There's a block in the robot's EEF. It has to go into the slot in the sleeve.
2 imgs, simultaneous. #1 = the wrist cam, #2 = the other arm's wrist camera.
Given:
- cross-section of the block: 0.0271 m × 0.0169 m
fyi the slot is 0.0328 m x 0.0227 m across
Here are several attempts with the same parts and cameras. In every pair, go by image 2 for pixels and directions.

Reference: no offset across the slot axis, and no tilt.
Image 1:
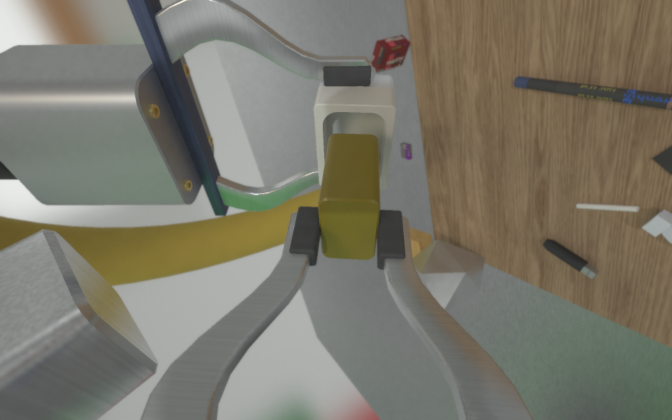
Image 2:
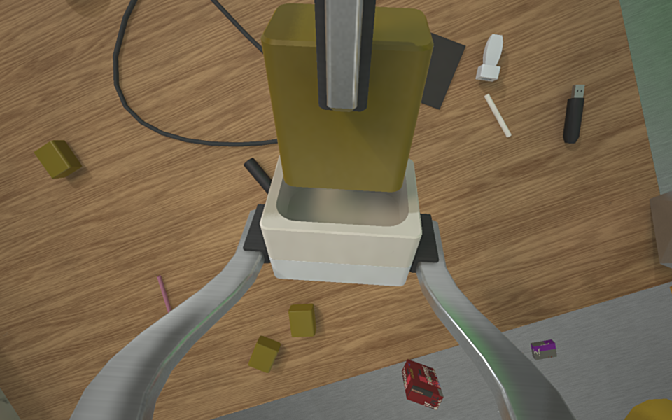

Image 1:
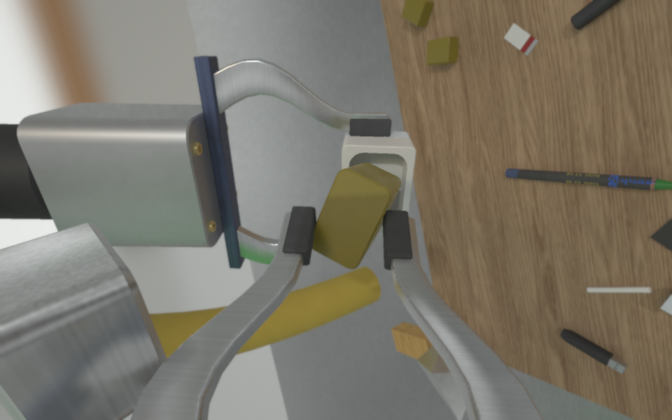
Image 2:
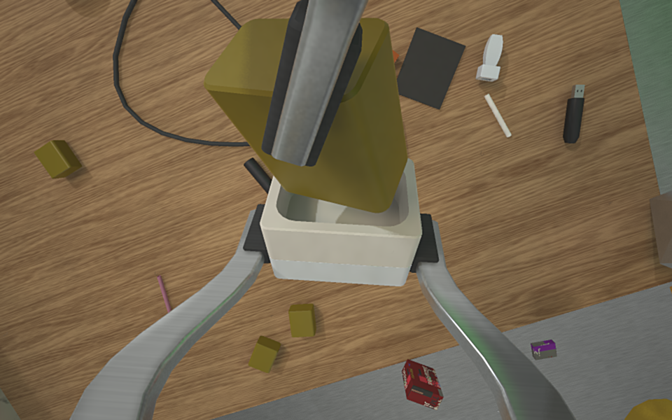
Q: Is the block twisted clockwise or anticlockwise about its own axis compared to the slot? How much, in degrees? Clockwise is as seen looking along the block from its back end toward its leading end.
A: Clockwise, 20°
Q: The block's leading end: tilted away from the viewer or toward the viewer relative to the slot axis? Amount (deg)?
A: Away, 12°
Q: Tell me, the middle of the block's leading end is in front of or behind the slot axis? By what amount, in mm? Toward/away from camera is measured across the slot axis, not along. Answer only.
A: In front, 3 mm
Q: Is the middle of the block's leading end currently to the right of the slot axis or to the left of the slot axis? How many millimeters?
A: 0 mm
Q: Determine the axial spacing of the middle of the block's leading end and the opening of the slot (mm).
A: 9 mm

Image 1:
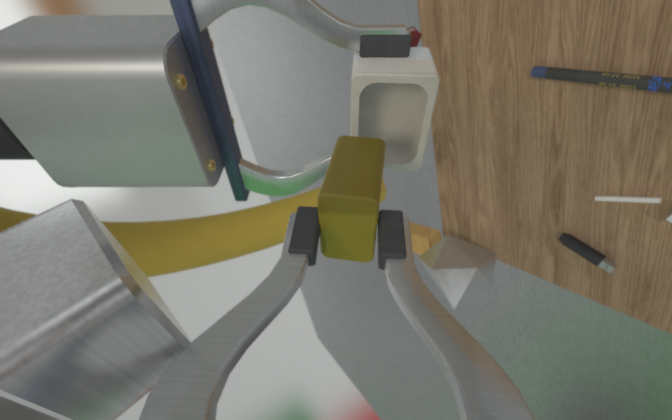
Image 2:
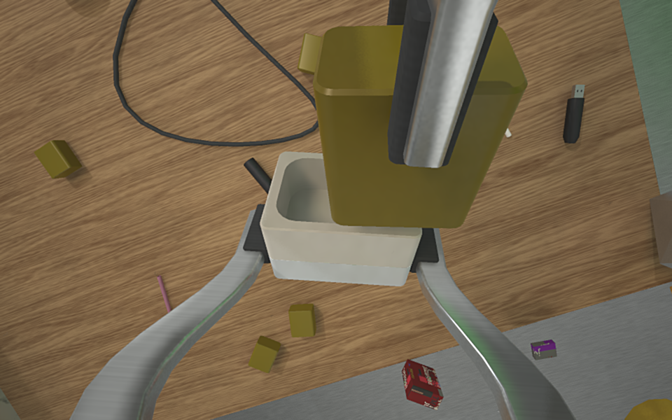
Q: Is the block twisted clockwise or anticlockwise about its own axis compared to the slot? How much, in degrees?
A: 0°
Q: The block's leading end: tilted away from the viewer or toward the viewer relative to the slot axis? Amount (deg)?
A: Away, 6°
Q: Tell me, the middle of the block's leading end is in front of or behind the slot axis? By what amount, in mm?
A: In front, 9 mm
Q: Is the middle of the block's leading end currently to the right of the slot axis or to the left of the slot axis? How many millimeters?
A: Right, 12 mm
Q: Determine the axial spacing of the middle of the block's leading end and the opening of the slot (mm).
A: 10 mm

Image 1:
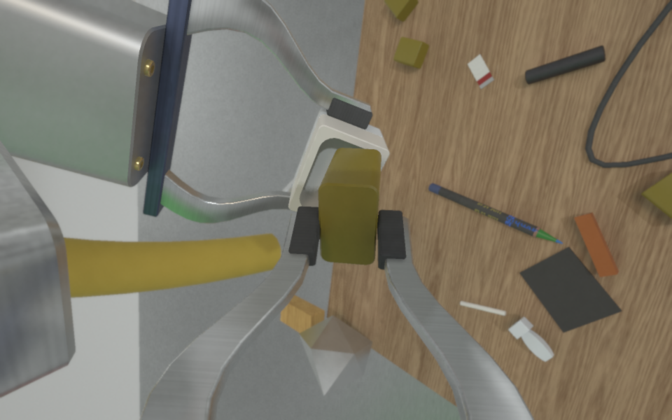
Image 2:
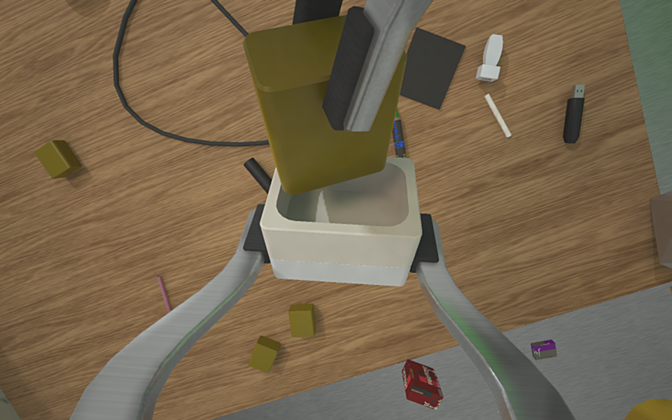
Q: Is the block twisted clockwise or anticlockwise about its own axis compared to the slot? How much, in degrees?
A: Anticlockwise, 23°
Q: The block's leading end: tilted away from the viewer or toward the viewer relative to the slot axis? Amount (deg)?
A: Away, 10°
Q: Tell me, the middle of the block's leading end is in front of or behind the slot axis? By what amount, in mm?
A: Behind, 7 mm
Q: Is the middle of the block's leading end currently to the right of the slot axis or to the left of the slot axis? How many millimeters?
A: Left, 4 mm
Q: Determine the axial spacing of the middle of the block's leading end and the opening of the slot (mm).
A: 5 mm
